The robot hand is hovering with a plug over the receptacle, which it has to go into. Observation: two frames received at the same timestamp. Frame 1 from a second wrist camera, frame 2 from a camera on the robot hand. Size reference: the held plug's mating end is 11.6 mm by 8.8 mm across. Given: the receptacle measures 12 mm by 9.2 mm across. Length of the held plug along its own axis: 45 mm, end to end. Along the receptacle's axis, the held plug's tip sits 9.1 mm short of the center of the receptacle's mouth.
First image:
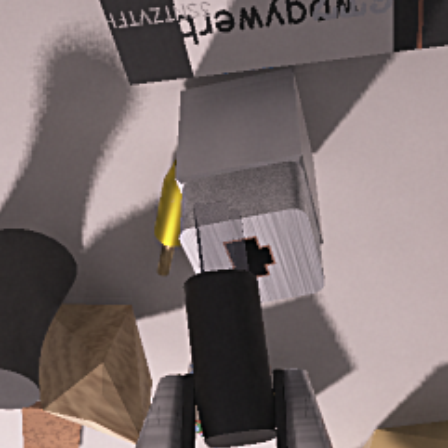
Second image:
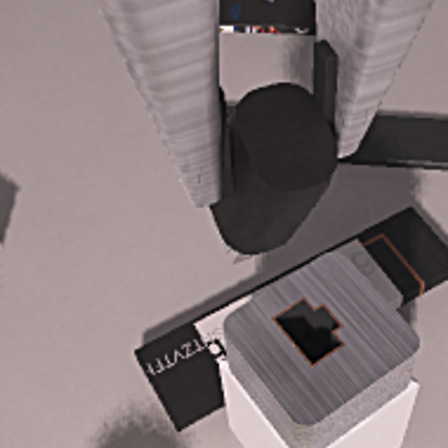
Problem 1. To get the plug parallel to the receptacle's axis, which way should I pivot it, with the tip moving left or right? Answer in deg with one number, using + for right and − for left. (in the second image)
+12
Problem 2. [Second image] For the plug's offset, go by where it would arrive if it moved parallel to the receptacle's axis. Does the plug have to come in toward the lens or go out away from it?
in
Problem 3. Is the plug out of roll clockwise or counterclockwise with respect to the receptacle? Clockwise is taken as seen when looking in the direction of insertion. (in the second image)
clockwise
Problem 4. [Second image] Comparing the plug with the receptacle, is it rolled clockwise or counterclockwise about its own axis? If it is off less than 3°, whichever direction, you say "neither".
clockwise
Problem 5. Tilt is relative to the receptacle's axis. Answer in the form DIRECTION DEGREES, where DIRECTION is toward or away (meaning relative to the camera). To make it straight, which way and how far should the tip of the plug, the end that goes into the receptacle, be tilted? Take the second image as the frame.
toward 18
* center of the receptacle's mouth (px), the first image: (247, 259)
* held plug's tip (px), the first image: (213, 216)
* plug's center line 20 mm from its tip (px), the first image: (224, 311)
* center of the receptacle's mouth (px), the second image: (308, 331)
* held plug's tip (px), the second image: (236, 232)
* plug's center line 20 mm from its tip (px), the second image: (255, 196)
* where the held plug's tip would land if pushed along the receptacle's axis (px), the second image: (238, 258)
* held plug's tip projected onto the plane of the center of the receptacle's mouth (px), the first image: (213, 187)
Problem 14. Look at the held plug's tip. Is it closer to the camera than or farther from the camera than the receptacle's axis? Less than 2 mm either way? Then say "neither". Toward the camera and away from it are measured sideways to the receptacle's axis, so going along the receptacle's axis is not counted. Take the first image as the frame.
closer
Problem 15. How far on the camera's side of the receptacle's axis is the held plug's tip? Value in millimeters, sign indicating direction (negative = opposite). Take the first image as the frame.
+20.3
